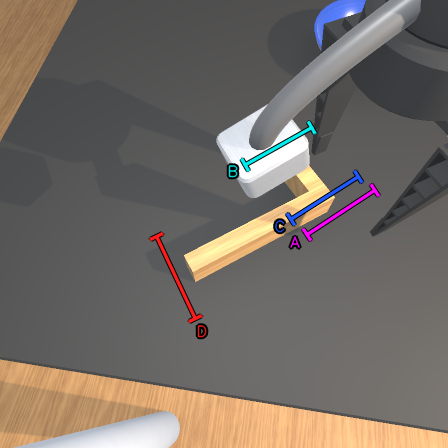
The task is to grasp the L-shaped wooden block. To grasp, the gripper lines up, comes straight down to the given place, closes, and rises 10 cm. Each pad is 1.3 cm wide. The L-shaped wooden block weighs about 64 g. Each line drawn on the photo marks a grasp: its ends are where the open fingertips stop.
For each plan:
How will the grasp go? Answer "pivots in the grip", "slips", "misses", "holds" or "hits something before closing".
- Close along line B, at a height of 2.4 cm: holds
